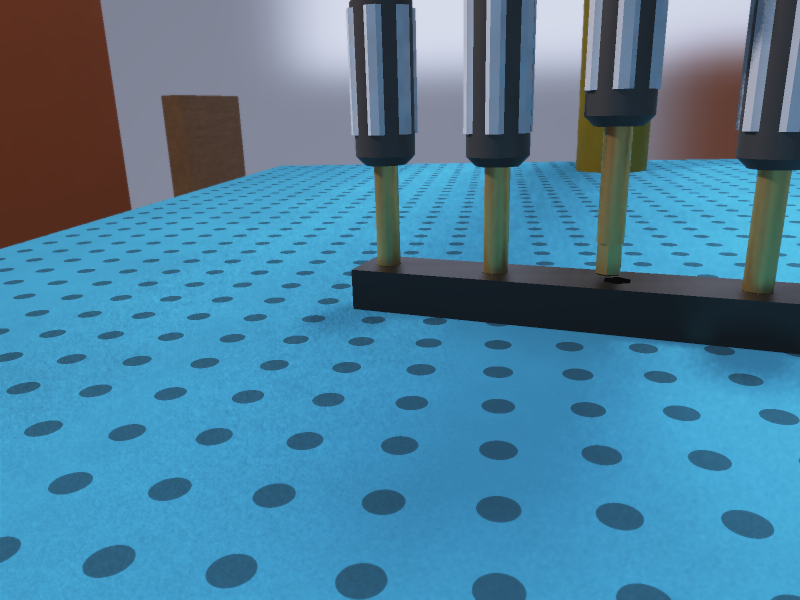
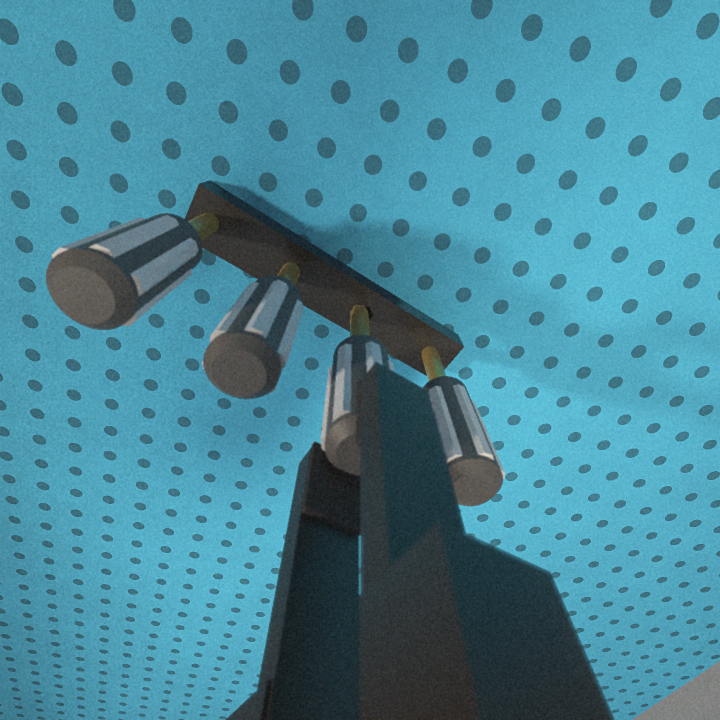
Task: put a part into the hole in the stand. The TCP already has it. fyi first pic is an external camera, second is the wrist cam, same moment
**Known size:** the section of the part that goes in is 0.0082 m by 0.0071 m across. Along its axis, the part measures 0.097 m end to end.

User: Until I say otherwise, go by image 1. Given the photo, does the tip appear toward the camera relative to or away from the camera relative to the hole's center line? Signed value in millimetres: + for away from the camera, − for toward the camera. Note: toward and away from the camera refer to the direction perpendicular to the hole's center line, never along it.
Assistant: 0.9

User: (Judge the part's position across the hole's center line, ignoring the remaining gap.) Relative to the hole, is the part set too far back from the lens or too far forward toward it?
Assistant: Too far back from the lens, 0.9 mm.
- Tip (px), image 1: (607,273)
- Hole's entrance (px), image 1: (617,280)
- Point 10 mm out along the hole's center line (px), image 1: (619,248)
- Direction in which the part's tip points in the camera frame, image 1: [0.02, 0.96, 0.28]
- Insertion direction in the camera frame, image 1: [0.03, 0.95, 0.30]
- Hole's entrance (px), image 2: (363,314)
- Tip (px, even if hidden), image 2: (359,311)
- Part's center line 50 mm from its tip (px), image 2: (360,363)
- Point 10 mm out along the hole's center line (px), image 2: (364,323)
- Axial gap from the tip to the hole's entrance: 1.7 mm
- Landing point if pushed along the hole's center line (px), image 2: (359,310)
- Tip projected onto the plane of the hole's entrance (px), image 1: (607,279)
